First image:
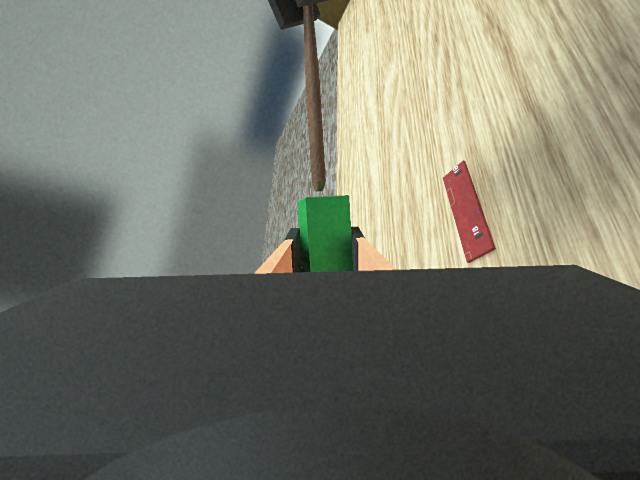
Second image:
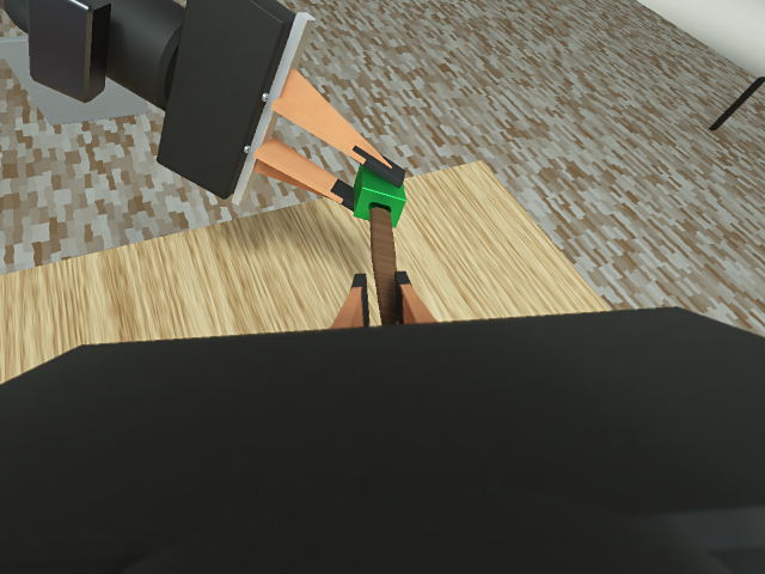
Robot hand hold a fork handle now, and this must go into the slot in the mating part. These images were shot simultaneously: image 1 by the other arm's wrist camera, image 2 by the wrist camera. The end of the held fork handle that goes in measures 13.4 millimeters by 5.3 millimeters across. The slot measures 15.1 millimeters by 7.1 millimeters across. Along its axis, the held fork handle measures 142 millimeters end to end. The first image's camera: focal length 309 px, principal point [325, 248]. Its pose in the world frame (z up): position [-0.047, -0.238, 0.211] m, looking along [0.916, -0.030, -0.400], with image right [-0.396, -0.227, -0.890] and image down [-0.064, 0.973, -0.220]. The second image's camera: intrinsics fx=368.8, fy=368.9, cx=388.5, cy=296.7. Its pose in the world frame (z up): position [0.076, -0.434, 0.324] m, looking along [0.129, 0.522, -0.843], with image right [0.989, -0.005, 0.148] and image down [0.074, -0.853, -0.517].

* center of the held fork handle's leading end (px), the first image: [319, 190]
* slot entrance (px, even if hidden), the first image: [321, 198]
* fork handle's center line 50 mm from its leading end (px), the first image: [312, 85]
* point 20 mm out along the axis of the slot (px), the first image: [318, 157]
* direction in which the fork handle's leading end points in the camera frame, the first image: [0.06, 0.99, 0.09]
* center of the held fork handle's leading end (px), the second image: [380, 210]
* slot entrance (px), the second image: [379, 208]
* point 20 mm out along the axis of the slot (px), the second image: [380, 224]
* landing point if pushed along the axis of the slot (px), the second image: [379, 207]
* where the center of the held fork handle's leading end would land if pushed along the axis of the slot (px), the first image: [319, 198]

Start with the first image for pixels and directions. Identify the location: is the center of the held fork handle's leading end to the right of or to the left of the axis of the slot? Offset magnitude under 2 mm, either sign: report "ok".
ok

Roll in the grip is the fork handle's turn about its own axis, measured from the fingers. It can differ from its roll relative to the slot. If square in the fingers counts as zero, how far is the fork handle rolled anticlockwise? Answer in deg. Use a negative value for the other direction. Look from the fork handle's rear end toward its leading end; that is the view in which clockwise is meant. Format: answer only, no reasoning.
-21

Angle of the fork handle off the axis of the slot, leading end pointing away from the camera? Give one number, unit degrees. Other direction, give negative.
0
